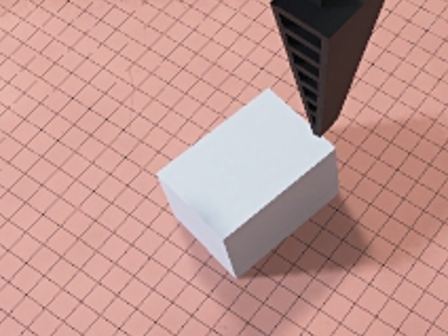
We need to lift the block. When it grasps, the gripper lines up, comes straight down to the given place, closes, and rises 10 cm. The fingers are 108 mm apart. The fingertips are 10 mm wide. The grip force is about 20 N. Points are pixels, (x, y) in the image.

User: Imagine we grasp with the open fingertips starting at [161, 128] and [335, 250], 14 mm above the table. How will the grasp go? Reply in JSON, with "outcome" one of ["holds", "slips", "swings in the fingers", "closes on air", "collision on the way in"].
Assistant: {"outcome": "holds"}
